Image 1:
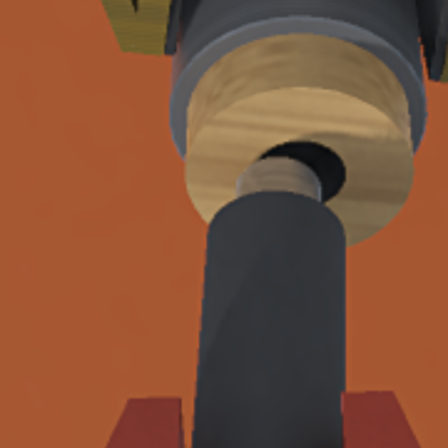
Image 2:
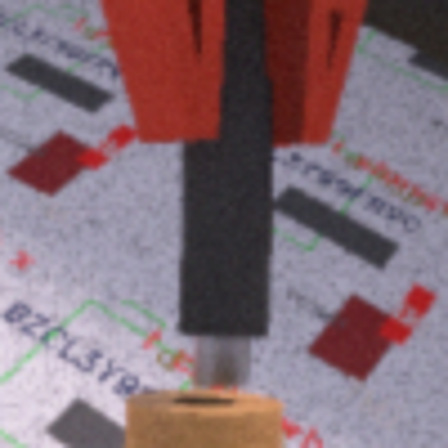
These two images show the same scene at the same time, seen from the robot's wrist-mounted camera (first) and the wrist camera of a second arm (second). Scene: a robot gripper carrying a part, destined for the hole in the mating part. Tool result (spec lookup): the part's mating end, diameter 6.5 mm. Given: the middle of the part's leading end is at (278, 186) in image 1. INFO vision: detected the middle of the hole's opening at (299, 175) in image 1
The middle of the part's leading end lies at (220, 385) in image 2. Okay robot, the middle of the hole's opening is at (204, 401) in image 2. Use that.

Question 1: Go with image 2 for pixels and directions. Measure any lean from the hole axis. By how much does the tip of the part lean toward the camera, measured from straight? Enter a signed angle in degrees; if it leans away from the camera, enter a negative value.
3°
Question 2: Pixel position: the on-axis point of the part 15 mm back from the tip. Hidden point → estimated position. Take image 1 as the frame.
(272, 340)
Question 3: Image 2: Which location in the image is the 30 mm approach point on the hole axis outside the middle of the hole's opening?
(208, 127)
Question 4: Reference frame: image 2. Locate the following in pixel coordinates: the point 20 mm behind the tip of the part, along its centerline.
(227, 203)
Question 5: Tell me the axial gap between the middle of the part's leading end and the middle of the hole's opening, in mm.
1.8
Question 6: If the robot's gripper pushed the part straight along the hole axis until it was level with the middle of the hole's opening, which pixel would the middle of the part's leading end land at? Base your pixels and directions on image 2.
(220, 401)
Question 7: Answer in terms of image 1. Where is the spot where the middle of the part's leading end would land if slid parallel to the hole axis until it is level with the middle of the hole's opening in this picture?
(278, 170)
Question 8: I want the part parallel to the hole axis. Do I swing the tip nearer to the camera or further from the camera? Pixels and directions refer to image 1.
further
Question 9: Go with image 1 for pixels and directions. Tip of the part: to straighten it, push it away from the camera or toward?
Away
